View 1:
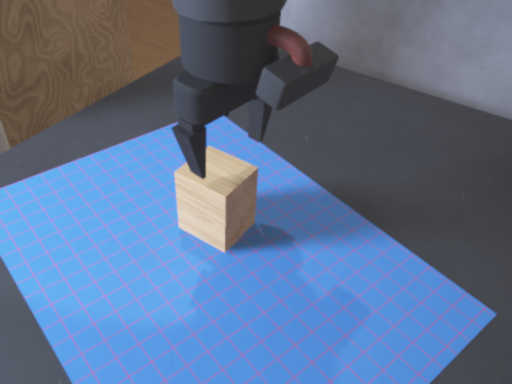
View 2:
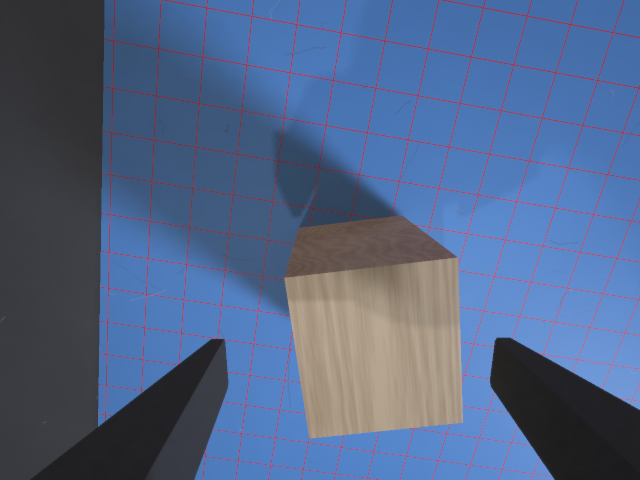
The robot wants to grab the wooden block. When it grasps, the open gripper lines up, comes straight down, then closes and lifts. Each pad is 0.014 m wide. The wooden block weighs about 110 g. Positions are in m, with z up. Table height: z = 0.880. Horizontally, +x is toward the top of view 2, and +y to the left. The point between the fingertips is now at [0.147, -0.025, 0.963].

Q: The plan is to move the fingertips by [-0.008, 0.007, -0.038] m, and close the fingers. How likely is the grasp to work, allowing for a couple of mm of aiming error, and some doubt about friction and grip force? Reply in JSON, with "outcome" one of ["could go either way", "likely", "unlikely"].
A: {"outcome": "unlikely"}
